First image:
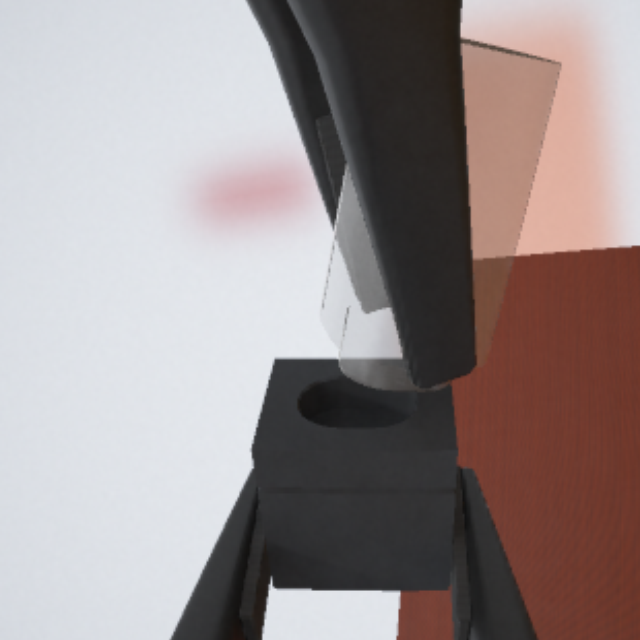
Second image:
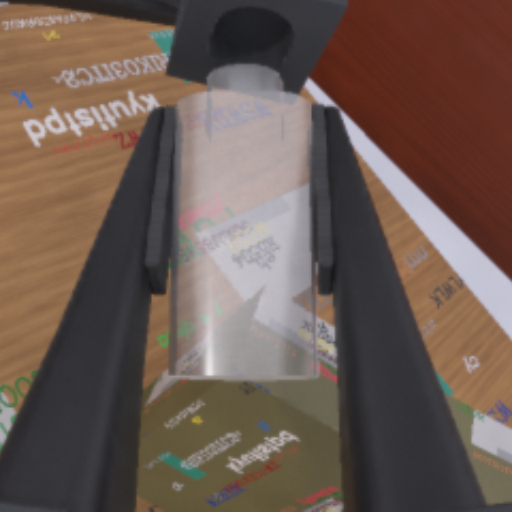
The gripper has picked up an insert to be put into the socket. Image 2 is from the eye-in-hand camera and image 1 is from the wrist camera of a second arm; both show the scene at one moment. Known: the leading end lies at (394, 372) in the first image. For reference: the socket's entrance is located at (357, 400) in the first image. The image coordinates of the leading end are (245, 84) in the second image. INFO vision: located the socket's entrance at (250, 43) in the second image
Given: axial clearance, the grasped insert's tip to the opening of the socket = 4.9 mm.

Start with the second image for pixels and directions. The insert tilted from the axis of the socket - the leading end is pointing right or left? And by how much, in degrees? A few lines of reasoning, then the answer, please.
Leading end at (245, 84)
50 mm back along its center line: (244, 357)
If it were straight, that would be at (214, 343)
The difference has a component of 32.5 px right
At about 6.3 px/mm, that's 32.5 / 6.3 = 5.2 mm
Its rear end leans asin(5.2 / 50) = 6° that way, so its leading end points left
So: 6° left
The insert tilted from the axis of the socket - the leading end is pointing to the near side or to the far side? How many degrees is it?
13° to the near side
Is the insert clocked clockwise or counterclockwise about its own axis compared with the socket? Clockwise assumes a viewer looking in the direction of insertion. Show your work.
Across its leading end, its midline runs from (209, 84) to (280, 83)
Matched to the socket, that would run from (210, 80) to (279, 87)
So it's rolled about 17° counterclockwise
So: counterclockwise
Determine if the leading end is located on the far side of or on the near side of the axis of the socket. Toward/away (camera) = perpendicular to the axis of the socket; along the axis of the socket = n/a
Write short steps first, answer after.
The second image: leading end at (245, 84), socket at (250, 43)
The first image: leading end at (394, 372), socket at (357, 400)
Let g be the gap along the axis, d the offset away from the second image's camera, and s the offset to the right in the second image
s ≈ 0.0 mm
In the second image it looks 7.7 mm out along the axis: 0.77 g + 0.63 d = 7.7
In the first image it looks 6.1 mm across the axis (right is positive): 0.99 d - 0.12 s = 6.1
Solving: g = 5.0 mm, d = 6.2 mm
So: far side
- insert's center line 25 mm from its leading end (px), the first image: (426, 225)
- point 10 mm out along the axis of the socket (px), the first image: (355, 349)
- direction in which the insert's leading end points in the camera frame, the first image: [-0.20, 0.90, 0.38]
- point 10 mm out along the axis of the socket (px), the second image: (244, 86)
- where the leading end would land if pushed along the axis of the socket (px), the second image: (247, 63)
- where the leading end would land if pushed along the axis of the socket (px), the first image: (394, 396)
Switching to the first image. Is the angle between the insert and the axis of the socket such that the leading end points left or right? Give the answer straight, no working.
left
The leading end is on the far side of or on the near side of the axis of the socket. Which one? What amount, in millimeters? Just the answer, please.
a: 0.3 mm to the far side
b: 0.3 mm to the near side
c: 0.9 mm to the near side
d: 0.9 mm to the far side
d
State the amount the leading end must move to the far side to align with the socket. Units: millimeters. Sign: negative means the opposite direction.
-0.9
